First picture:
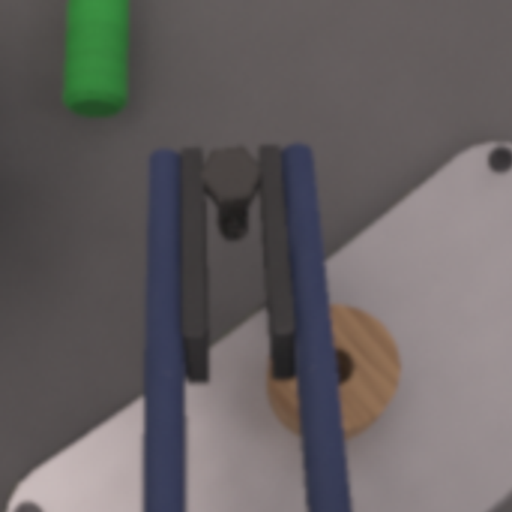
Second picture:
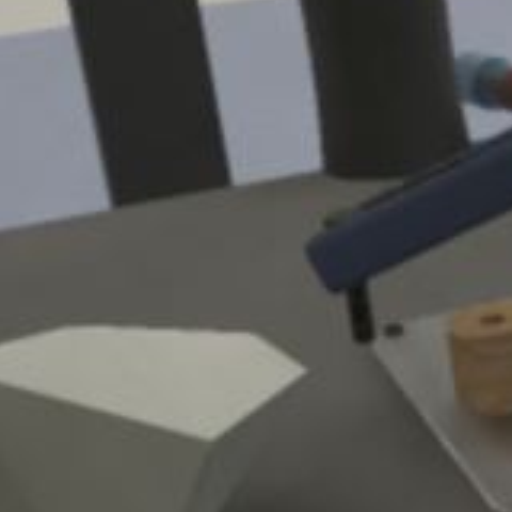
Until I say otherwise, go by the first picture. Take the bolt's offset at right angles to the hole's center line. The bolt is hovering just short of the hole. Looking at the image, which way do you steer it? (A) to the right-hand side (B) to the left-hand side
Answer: A
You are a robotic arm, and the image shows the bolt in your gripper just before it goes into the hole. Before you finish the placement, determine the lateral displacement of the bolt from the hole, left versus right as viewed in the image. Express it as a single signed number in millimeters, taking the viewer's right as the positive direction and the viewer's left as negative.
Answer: -12.5 mm
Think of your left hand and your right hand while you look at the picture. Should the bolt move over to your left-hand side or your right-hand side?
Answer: It should move over to the right-hand side.
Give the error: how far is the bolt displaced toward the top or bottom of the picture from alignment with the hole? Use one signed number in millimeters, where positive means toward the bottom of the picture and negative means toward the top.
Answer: -18.4 mm
